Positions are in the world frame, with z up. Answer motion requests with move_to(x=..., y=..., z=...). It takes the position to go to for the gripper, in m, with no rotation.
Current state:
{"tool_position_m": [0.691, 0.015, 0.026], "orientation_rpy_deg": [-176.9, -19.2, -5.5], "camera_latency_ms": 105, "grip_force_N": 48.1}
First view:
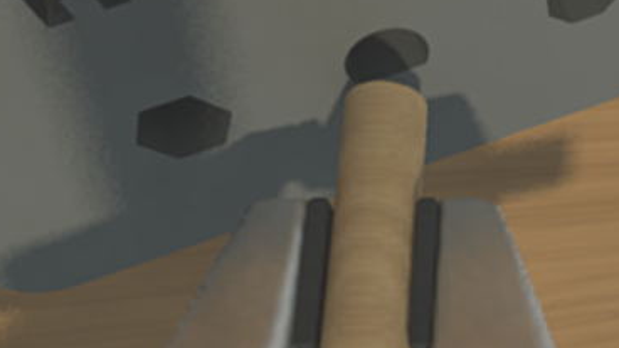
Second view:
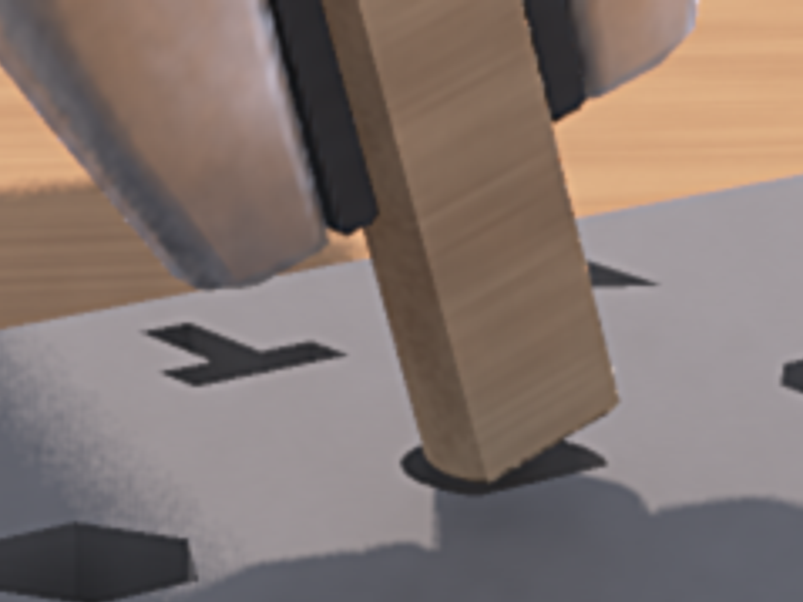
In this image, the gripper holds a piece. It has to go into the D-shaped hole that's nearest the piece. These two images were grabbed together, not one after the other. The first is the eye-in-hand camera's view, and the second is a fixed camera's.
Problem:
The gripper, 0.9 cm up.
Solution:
move_to(x=0.691, y=0.015, z=0.035)

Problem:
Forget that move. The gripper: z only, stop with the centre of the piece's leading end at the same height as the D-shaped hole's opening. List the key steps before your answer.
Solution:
Now at [0.691, 0.015, 0.026]
Move by [0.000, 0.000, -0.003]
x: 0.691 + 0.000 = 0.691
y: 0.015 + 0.000 = 0.015
z: 0.026 - 0.003 = 0.023
=> move_to(x=0.691, y=0.015, z=0.023)
